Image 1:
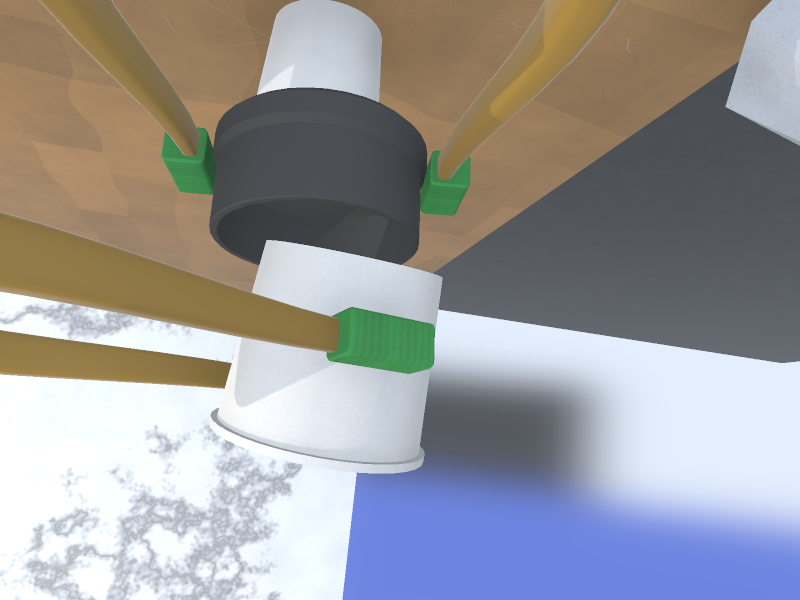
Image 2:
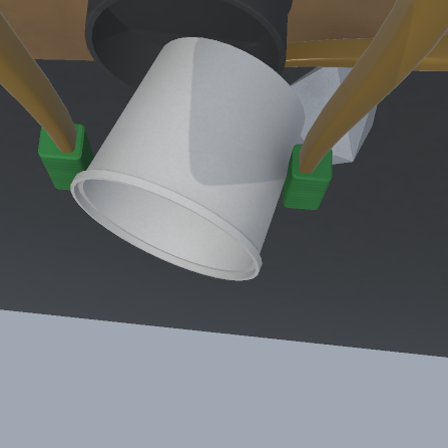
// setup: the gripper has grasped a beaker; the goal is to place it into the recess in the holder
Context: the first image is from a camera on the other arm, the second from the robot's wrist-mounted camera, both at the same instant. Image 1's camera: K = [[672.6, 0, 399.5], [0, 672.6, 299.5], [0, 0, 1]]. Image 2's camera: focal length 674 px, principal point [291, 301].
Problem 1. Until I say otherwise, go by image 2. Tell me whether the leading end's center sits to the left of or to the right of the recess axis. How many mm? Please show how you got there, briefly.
Leading end at [231, 94], recess at [187, 54]
Gap along the axis ≈ 7.6 mm
Pushed straight in, it lands at [233, 70]
Its miss has a component of 47.1 px right
Scale that way ≈ 3.59 px/mm
Offset = 47.1 / 3.59 = 13.1 mm
So: right, 13.1 mm
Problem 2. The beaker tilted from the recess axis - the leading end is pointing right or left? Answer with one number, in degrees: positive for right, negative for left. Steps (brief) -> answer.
Leading end at [231, 94]
30 mm back along its center line: [189, 184]
If it were straight, that would be at [225, 192]
The difference has a component of 37.0 px left
At about 3.71 px/mm, that's 37.0 / 3.71 = 10.0 mm
Its rear end leans asin(10.0 / 30) = 19° that way, so its leading end points right
So: 19
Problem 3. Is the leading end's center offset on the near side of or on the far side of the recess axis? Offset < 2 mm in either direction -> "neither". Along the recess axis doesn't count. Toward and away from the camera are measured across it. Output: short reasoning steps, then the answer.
Image 2: leading end at [231, 94], recess at [187, 54]
Image 1: leading end at [355, 260], recess at [315, 242]
Let g be the gap along the axis, d the offset away from image 2's camera, and s the offset to the right in image 2
s ≈ 13.1 mm
In image 2 it looks 8.7 mm out along the axis: 0.83 g + 0.56 d - 0.02 s = 8.7
In image 1 it looks 10.1 mm across the axis (right is positive): 0.9 d + 0.43 s = 10.1
Solving: g = 7.4 mm, d = 5.0 mm
So: far side
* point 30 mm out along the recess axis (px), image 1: [306, 353]
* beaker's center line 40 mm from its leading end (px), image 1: [322, 417]
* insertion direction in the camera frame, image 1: [0.04, -0.95, 0.30]
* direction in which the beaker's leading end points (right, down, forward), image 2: [0.36, -0.89, 0.27]
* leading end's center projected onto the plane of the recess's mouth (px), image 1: [356, 232]
